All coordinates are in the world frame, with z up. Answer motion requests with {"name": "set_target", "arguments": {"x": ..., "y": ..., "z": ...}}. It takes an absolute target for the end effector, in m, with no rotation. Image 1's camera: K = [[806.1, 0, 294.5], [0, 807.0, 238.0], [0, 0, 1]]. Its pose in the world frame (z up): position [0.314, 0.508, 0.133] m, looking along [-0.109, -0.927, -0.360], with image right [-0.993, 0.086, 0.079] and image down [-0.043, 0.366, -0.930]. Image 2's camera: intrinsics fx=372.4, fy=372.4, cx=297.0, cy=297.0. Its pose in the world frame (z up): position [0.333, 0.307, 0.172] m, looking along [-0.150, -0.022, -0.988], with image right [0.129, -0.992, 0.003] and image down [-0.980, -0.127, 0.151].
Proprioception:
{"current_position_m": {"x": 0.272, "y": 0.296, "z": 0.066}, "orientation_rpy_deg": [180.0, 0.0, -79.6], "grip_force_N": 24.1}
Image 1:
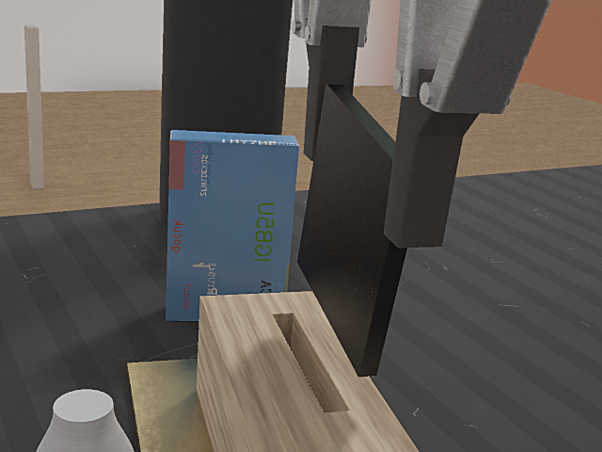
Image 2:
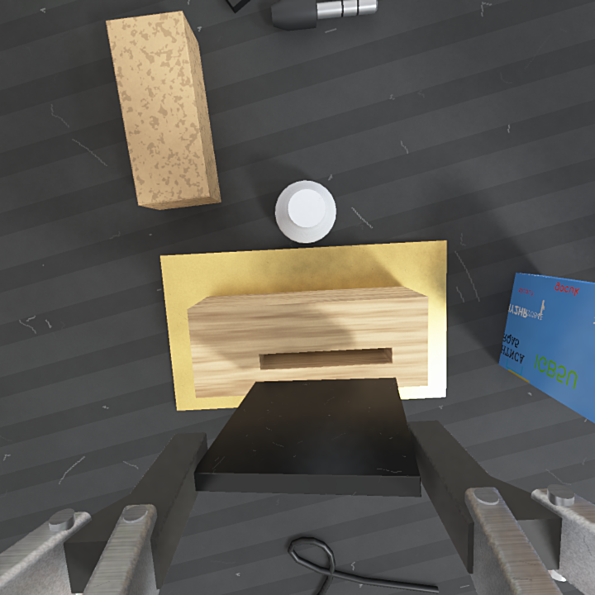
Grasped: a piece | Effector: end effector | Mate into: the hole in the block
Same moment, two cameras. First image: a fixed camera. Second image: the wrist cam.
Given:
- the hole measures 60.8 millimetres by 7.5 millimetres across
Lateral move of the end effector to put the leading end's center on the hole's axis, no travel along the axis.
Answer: {"name": "set_target", "arguments": {"x": 0.279, "y": 0.295, "z": 0.066}}
